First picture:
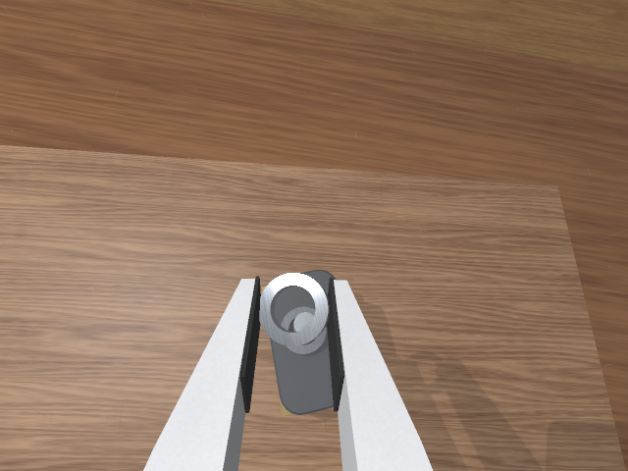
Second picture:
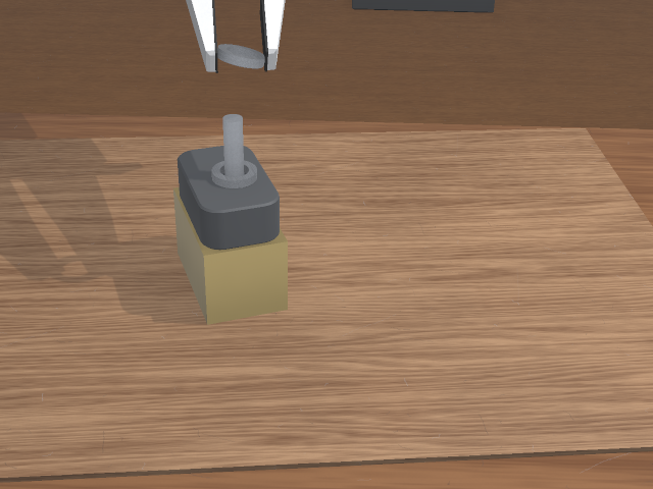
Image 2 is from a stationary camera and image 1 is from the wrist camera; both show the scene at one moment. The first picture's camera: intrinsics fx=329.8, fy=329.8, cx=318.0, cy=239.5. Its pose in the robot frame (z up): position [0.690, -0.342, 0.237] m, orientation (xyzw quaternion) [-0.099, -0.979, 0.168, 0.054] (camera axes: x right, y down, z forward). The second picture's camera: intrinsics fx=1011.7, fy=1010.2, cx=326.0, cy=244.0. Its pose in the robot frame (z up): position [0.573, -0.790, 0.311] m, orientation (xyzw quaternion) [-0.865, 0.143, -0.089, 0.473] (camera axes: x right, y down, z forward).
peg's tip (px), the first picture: (305, 324)
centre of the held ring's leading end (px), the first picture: (295, 308)
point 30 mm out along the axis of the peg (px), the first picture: (308, 314)
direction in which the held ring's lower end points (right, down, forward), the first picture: [0.17, 0.21, 0.96]
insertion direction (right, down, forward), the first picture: [-0.07, 0.34, 0.94]
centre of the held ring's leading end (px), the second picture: (239, 60)
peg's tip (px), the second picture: (232, 118)
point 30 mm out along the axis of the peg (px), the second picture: (230, 60)
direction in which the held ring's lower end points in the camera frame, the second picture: [-0.24, 0.90, 0.38]
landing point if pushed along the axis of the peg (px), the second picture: (241, 119)
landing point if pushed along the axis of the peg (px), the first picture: (295, 319)
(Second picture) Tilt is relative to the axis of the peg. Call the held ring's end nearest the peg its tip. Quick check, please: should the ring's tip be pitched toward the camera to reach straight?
No
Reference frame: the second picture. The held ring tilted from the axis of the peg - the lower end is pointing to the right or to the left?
left
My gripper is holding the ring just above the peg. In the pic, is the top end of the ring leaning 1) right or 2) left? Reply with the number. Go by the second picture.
1
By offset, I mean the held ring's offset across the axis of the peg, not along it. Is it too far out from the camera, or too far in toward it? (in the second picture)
Too far in toward the camera, 1.7 mm.
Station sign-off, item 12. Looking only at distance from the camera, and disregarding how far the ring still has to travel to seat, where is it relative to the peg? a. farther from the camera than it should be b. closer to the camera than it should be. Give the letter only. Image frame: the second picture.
b
